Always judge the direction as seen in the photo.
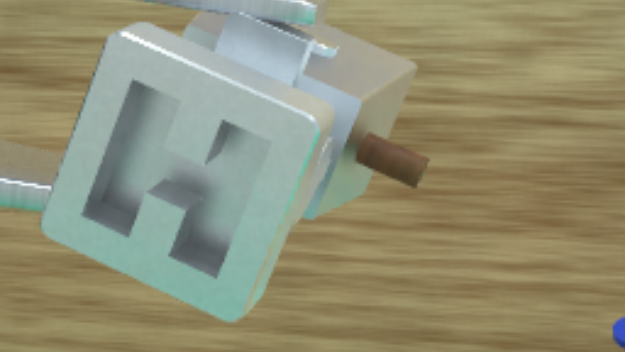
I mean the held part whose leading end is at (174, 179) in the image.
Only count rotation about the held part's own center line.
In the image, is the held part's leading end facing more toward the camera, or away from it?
Toward
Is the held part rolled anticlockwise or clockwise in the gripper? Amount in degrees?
13.5° clockwise
